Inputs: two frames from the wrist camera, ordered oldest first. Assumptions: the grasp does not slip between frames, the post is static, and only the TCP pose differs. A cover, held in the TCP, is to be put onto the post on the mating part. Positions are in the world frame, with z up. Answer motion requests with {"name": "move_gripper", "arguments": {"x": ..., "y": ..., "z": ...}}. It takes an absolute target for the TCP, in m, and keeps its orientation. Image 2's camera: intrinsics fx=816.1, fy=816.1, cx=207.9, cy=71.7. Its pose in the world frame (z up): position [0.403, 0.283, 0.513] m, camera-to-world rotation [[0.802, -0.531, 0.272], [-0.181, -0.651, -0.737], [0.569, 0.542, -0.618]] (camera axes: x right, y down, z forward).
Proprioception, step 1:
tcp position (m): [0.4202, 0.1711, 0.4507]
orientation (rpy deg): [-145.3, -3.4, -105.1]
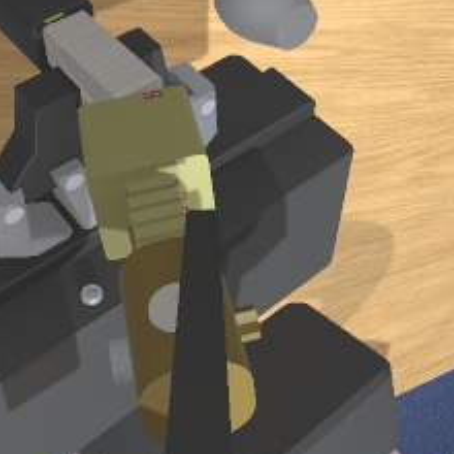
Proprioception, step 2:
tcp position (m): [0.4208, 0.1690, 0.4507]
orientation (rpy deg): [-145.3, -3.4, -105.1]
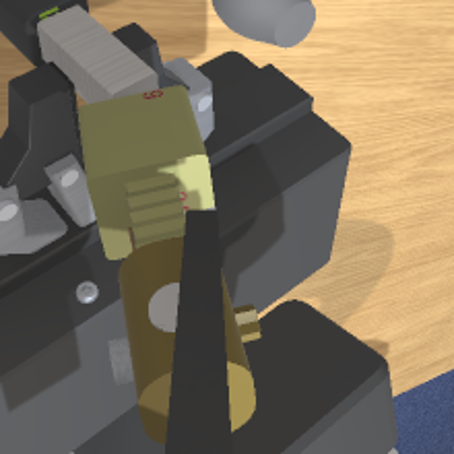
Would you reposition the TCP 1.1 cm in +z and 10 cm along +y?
{"name": "move_gripper", "arguments": {"x": 0.4208, "y": 0.2690, "z": 0.4617}}
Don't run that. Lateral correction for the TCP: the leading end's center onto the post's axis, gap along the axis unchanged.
{"name": "move_gripper", "arguments": {"x": 0.4253, "y": 0.1683, "z": 0.4504}}
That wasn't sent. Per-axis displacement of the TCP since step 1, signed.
[0.0006, -0.0021, 0.0000]
